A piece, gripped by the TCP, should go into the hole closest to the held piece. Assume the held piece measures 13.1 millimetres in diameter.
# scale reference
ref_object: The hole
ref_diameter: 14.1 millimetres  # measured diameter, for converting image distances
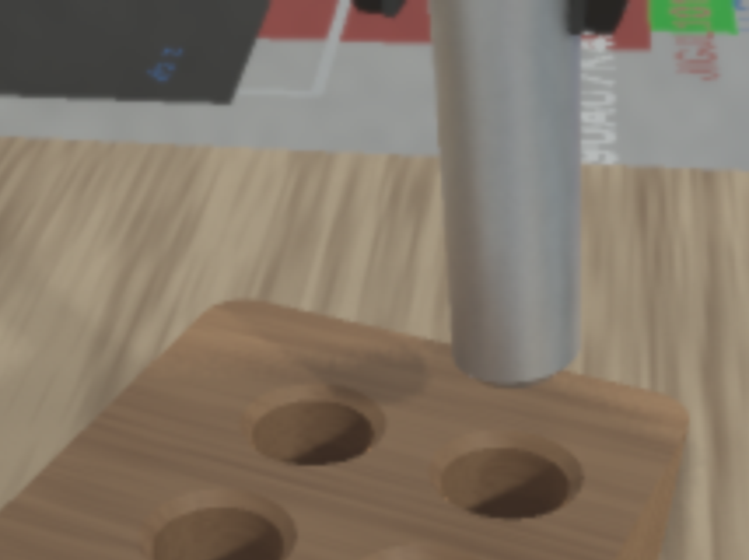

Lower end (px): (516,364)
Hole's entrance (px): (505,473)
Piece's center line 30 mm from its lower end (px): (506,57)
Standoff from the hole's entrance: 12.6 mm
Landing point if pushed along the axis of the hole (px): (504,468)
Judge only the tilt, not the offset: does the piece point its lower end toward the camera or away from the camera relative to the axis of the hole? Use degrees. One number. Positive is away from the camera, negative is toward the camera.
-1
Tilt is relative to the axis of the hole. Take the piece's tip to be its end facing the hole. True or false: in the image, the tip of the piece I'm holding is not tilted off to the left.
True
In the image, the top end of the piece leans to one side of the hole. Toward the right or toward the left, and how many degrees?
Toward the left, 8°
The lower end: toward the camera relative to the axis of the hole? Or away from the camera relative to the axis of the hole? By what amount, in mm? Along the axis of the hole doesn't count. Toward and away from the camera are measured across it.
Away, 0.9 mm
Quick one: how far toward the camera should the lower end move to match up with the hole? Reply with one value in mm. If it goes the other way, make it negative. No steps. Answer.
0.9
